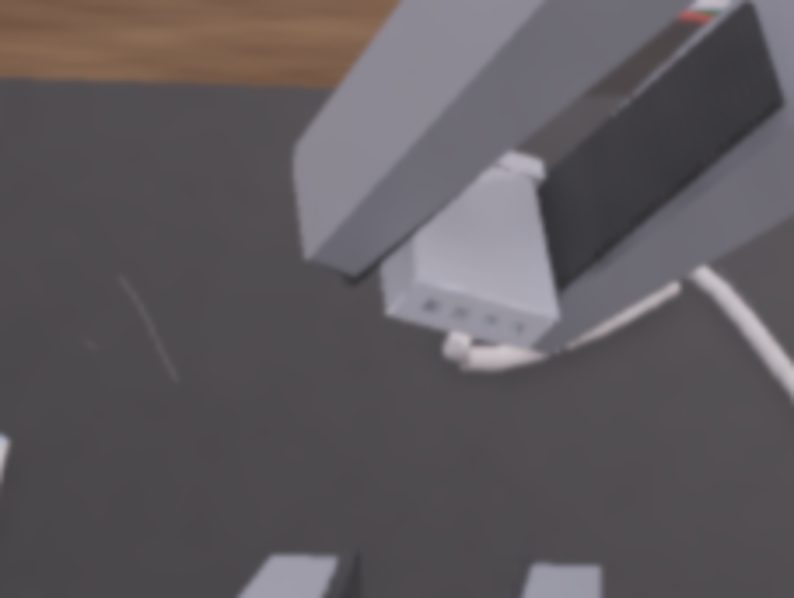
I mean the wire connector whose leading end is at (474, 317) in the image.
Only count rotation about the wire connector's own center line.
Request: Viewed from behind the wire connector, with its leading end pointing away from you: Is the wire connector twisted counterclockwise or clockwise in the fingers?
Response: Clockwise
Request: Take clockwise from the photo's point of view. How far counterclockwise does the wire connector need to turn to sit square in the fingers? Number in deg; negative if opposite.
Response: -9
